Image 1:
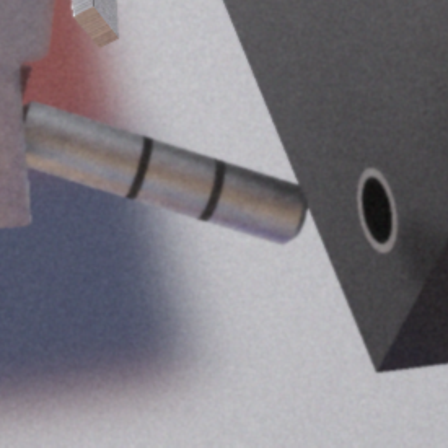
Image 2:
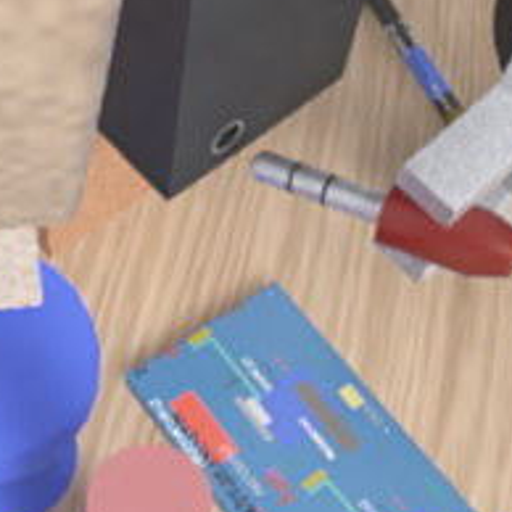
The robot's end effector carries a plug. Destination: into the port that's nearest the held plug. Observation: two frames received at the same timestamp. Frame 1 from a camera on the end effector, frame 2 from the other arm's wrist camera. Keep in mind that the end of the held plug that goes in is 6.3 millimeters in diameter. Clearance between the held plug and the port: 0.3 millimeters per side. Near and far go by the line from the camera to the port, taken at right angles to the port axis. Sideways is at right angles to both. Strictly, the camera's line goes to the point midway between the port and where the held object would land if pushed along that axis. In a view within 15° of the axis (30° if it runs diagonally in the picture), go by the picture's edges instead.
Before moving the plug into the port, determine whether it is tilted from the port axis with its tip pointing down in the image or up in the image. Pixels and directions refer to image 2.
down
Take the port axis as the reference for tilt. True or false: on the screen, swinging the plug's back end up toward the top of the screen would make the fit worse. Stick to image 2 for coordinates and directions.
True
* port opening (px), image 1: (376, 210)
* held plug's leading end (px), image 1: (298, 217)
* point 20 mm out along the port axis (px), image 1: (185, 229)
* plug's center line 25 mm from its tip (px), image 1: (61, 143)
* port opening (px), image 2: (227, 136)
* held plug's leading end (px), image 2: (256, 163)
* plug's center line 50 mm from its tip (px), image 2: (489, 246)
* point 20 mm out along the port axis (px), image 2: (296, 202)
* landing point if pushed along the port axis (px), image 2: (228, 136)
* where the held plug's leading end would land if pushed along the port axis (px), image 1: (377, 209)
